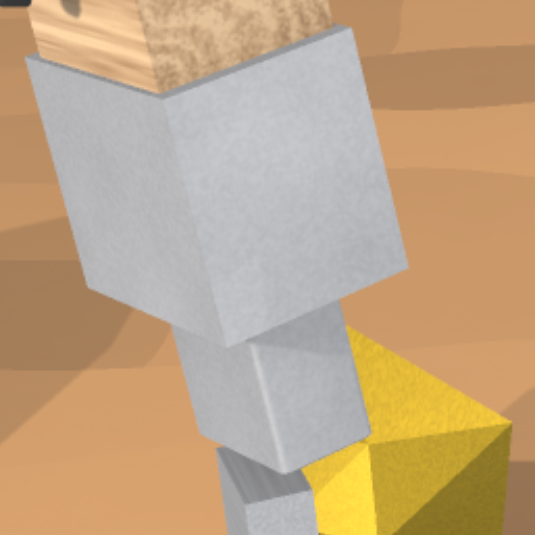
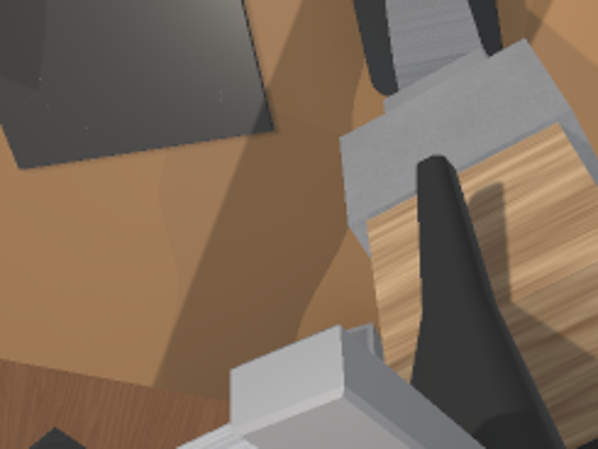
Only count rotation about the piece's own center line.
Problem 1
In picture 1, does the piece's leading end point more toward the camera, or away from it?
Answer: Away

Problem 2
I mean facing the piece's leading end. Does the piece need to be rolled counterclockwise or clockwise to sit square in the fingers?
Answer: Clockwise

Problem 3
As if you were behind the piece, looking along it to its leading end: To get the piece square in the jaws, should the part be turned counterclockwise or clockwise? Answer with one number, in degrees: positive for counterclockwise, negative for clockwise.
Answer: +5
